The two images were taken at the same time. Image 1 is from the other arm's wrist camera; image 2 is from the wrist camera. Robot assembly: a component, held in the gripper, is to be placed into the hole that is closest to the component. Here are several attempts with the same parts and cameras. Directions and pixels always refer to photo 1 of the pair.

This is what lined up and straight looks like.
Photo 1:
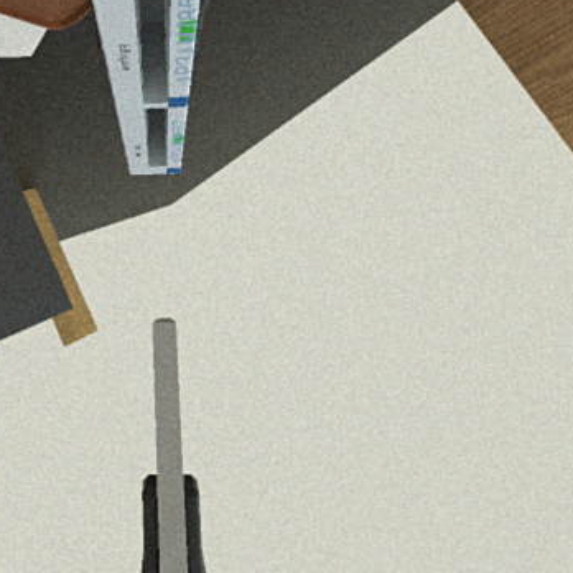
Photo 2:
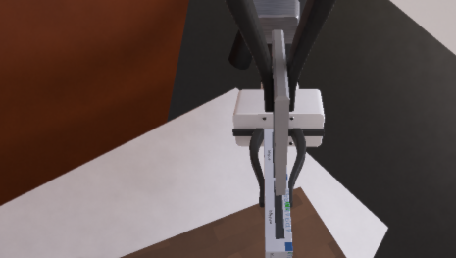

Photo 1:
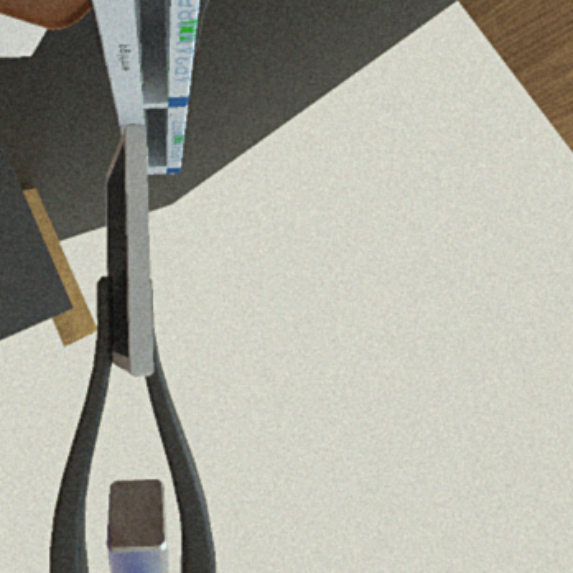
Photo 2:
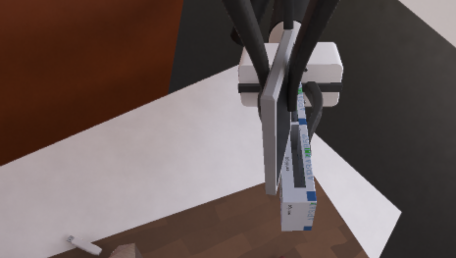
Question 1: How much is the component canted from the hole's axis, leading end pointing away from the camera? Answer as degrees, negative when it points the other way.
0
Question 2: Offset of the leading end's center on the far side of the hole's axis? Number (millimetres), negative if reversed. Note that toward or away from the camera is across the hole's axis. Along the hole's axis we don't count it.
7.9
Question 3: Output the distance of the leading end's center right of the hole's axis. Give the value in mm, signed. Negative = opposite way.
-12.8
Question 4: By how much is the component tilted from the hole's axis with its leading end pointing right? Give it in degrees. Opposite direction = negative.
0
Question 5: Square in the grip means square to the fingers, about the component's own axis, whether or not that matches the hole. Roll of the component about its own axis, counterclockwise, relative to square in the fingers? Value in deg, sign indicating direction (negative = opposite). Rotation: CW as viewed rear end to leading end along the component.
-13

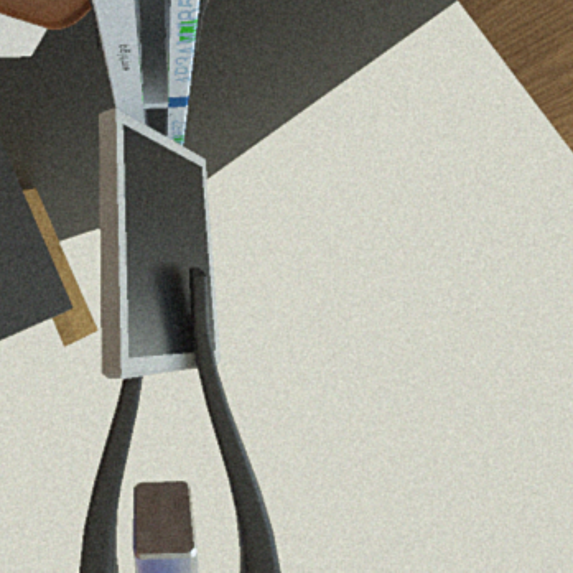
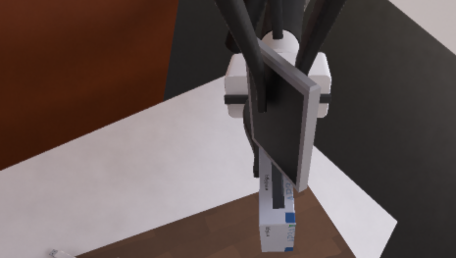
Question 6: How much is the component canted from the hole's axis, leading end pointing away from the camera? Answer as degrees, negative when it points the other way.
1
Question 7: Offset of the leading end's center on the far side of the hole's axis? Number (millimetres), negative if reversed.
-7.0
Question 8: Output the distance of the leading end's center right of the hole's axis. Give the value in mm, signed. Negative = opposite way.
0.6
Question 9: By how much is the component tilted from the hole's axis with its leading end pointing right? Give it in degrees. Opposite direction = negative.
0
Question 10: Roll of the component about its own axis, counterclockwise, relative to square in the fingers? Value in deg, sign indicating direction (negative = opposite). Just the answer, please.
31

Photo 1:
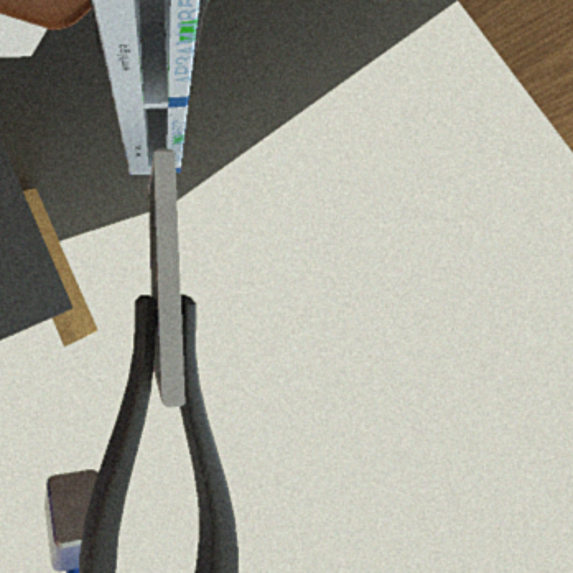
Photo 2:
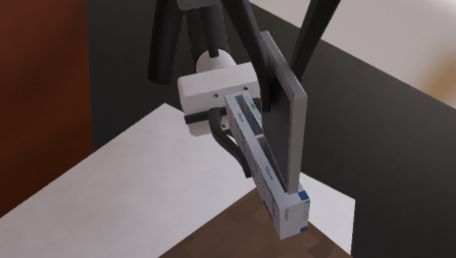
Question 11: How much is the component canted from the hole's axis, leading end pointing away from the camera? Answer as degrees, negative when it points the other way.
-4
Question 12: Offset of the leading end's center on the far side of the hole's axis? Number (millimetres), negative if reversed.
8.0
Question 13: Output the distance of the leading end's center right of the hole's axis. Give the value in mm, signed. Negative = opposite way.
0.5
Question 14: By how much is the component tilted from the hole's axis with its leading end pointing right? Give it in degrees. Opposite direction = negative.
0
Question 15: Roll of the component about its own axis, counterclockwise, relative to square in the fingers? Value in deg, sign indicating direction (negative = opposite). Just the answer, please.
16

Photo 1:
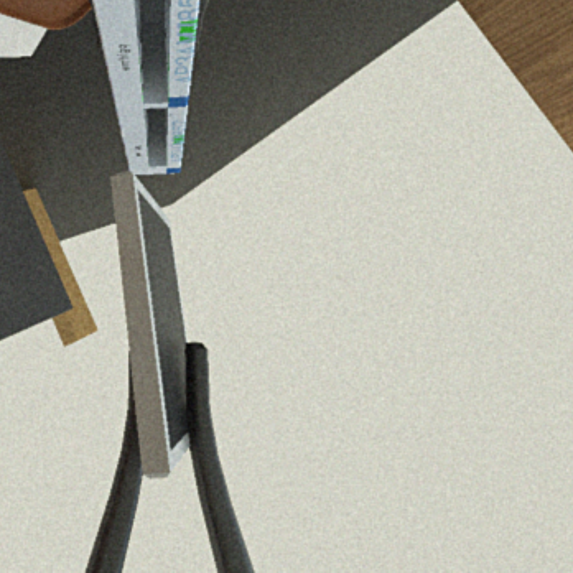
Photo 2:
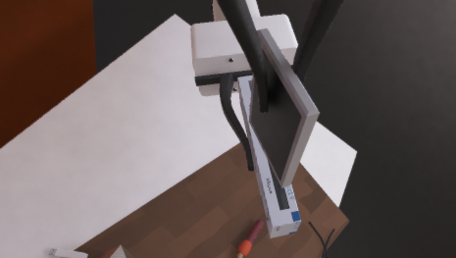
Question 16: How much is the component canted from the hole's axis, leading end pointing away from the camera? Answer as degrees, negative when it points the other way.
3
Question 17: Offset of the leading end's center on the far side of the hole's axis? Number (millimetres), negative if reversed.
-7.1
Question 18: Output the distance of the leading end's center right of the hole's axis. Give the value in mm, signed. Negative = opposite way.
-5.1
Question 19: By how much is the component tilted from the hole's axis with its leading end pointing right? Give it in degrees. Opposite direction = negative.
-6
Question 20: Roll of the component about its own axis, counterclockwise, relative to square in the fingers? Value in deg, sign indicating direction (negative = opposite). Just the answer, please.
22
